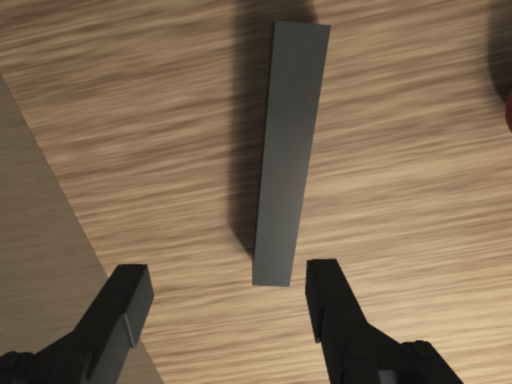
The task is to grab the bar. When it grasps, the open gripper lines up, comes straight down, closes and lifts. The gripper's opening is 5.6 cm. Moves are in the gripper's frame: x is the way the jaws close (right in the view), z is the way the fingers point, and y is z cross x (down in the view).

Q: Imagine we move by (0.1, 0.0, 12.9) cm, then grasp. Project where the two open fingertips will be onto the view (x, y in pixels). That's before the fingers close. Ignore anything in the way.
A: (201, 156) and (278, 154)

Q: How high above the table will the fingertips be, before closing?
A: -0.1 cm

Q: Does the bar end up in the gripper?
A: No.

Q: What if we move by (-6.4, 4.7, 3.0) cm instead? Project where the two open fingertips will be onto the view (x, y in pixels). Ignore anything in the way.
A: (58, 313) and (167, 310)

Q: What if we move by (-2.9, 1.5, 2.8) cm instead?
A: (110, 265) and (231, 262)

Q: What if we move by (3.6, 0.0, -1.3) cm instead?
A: (249, 304) and (419, 299)

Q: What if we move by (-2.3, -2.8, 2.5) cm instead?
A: (99, 183) and (241, 179)
